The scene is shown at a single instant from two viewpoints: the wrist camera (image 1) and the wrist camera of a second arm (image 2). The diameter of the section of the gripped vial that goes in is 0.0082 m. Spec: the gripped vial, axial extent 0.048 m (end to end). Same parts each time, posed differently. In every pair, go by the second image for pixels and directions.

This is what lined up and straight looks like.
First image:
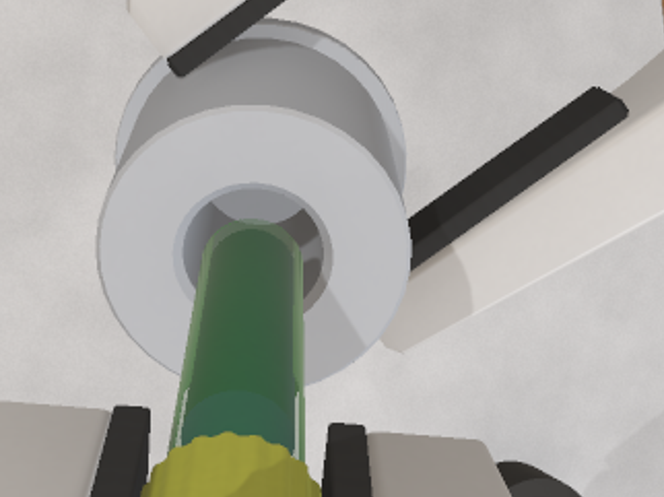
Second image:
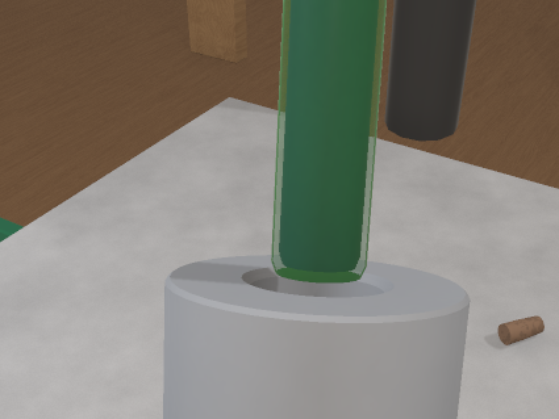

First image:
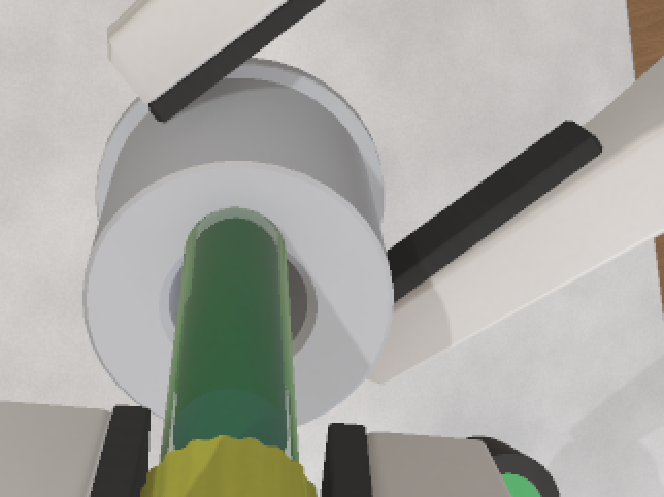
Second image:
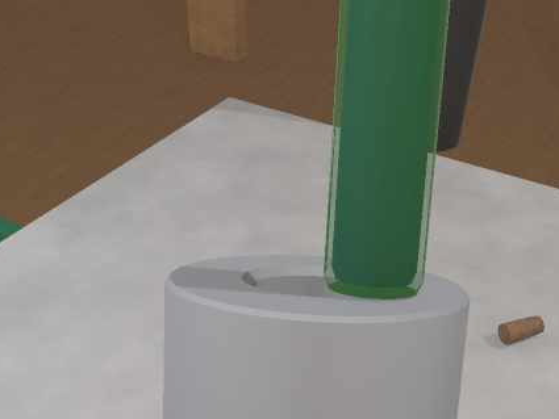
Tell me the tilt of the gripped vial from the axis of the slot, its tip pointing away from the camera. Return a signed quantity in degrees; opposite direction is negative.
0
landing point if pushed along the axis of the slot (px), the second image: [372, 290]
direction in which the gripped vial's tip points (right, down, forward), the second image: [-0.06, 0.97, 0.24]
